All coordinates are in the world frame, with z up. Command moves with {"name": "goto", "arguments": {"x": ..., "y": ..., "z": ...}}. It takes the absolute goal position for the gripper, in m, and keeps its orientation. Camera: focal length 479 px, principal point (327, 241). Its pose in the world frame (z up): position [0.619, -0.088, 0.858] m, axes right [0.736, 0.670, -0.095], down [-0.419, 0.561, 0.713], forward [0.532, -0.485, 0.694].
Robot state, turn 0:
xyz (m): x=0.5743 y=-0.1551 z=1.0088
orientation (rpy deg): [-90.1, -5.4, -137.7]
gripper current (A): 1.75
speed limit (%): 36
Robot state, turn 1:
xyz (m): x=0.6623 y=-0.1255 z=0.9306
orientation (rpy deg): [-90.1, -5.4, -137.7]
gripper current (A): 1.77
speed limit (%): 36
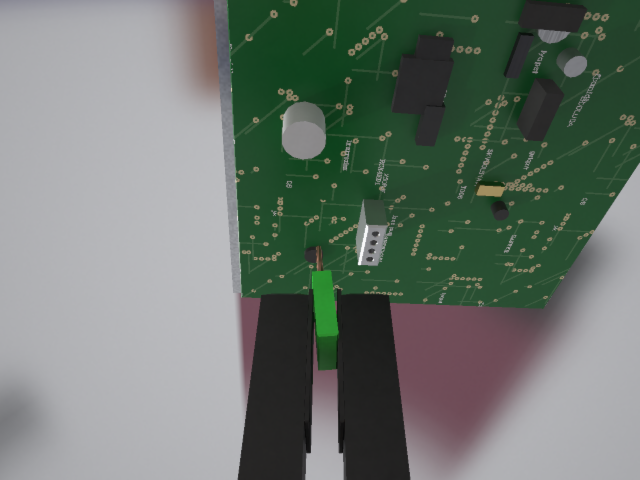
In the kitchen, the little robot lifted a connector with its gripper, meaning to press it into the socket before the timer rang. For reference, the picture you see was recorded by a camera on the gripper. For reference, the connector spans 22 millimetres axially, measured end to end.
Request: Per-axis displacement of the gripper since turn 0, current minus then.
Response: x=0.0880 y=0.0296 z=-0.0782
